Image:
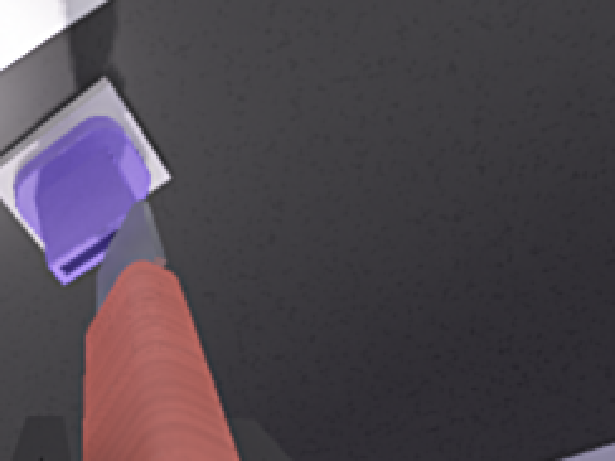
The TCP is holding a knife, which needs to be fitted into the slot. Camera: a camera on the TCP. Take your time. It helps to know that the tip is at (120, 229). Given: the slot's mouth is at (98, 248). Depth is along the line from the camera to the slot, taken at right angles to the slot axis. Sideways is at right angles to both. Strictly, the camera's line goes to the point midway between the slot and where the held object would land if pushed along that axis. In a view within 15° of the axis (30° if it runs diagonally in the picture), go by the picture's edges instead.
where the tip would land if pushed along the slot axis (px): (118, 224)

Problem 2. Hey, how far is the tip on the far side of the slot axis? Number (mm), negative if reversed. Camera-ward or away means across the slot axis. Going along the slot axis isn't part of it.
-3.7

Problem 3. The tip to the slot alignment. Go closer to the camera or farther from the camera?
farther

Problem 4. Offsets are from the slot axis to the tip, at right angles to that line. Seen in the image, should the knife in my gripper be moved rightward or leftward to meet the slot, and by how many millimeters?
Leftward, 5.5 mm

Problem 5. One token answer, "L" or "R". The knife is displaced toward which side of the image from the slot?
R
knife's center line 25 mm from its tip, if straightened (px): (146, 295)

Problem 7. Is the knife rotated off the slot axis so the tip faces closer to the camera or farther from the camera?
farther

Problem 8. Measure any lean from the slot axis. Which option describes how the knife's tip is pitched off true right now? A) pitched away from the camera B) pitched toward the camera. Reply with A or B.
A

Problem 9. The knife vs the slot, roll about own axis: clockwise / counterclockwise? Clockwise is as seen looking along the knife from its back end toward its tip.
counterclockwise

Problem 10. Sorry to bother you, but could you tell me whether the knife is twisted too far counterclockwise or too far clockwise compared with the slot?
Counterclockwise
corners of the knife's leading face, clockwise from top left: (132, 204), (135, 205), (108, 253), (105, 252)
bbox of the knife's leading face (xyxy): [105, 204, 135, 253]

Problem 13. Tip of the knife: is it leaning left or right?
Right.

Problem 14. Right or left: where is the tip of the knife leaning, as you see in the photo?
right
